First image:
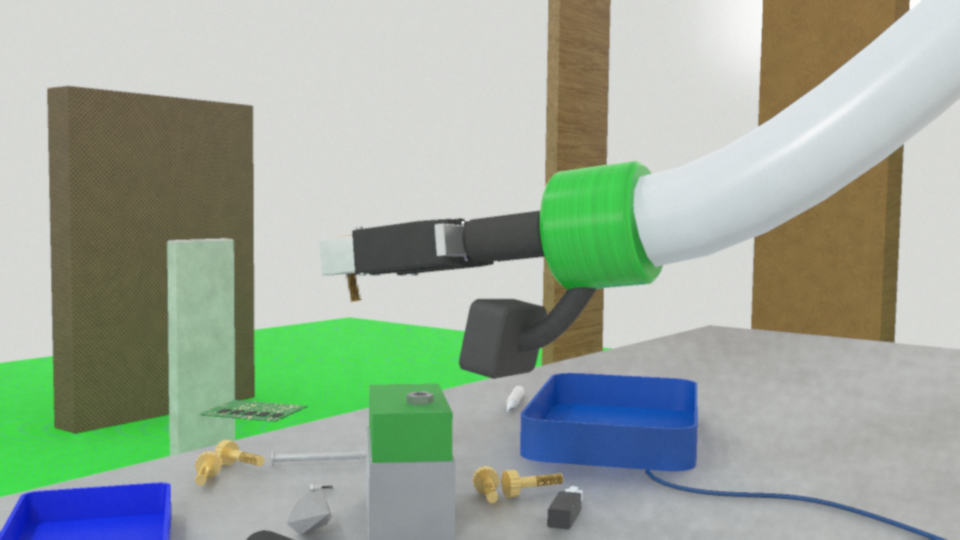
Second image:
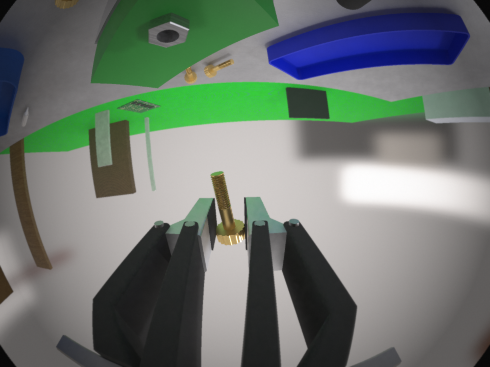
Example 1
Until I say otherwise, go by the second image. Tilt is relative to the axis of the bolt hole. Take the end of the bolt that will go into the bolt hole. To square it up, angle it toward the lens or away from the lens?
Away from the lens

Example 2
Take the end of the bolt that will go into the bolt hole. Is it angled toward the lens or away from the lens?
Toward the lens

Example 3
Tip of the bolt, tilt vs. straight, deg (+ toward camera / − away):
9°

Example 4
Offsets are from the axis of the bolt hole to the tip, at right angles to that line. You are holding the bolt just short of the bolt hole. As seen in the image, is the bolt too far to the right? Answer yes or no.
Yes

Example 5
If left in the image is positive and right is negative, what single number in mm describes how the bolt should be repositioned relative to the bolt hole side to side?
+19 mm

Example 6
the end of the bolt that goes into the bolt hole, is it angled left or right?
left

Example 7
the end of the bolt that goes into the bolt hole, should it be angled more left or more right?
right

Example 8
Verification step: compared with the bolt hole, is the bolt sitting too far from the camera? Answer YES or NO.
YES

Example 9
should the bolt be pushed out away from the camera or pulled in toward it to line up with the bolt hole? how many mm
pulled in toward the camera, 41 mm

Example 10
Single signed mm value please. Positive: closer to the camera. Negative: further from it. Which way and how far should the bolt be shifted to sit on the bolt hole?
41
